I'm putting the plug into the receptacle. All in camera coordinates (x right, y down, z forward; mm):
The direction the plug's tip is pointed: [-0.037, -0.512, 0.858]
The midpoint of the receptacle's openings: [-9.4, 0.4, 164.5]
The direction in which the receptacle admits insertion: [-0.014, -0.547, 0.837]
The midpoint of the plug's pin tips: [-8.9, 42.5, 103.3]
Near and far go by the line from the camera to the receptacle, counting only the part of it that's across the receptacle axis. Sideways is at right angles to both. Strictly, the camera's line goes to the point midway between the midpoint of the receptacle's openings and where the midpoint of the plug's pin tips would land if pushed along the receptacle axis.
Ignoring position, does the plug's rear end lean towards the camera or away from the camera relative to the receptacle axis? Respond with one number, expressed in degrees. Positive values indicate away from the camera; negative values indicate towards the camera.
-2
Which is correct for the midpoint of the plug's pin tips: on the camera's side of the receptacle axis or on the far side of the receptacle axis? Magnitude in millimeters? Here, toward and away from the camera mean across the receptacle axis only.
far side, 1.8 mm
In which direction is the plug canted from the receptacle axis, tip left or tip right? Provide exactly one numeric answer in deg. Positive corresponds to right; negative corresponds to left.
-1
